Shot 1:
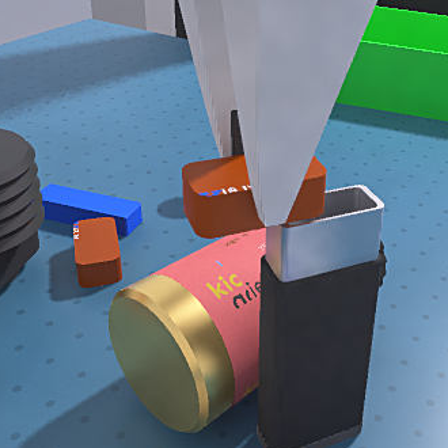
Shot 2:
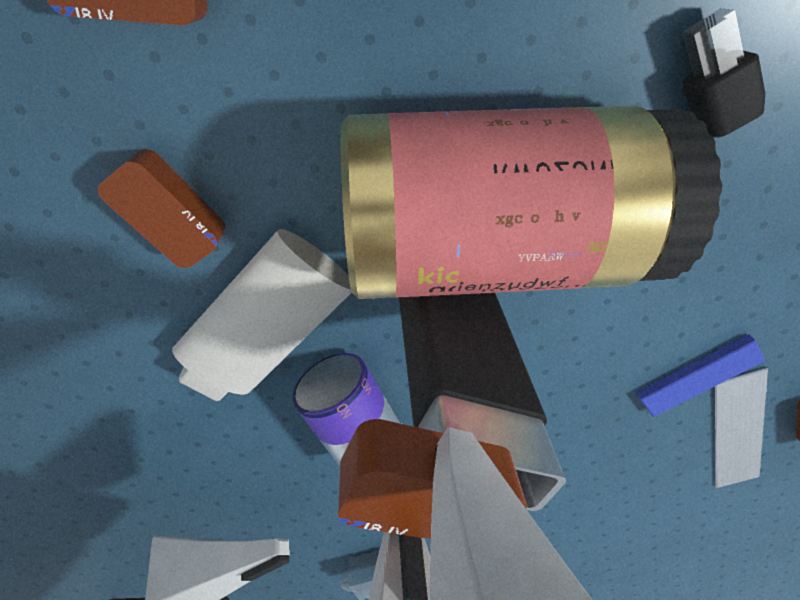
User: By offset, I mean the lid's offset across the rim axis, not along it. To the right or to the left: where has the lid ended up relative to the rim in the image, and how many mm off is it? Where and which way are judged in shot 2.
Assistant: To the left, 14.8 mm
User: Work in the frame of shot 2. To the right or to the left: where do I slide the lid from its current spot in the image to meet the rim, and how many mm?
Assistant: To the right, 14.8 mm
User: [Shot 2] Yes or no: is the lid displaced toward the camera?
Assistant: Yes
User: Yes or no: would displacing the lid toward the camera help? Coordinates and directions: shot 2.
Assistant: No
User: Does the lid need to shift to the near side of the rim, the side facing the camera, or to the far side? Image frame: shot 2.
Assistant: far
